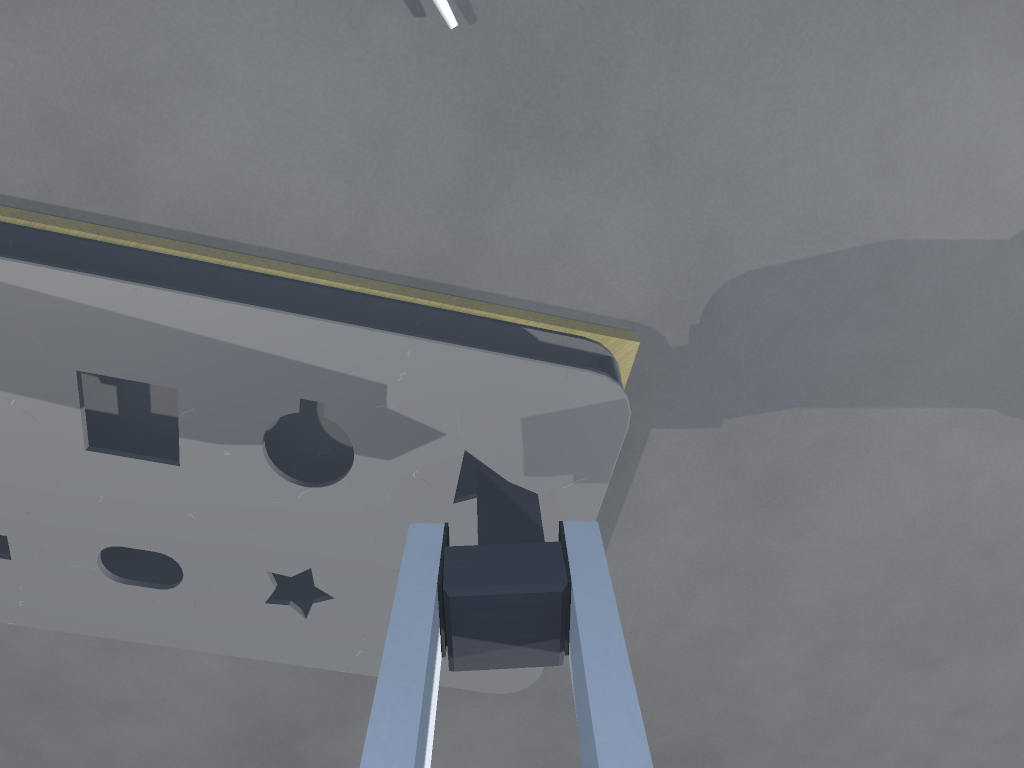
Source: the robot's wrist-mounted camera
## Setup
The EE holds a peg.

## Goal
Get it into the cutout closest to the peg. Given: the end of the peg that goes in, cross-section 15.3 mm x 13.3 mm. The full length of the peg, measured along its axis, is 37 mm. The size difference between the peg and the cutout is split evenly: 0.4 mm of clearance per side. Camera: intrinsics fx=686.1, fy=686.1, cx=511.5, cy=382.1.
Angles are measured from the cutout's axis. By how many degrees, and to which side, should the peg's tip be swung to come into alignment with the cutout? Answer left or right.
4 degrees, right
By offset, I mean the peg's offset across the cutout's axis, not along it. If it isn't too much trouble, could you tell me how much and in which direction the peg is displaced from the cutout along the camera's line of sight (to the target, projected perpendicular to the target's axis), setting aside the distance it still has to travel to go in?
9.2 mm toward the camera
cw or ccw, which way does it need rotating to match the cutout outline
cw
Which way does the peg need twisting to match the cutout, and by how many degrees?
Clockwise, 12°
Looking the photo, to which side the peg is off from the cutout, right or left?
Right
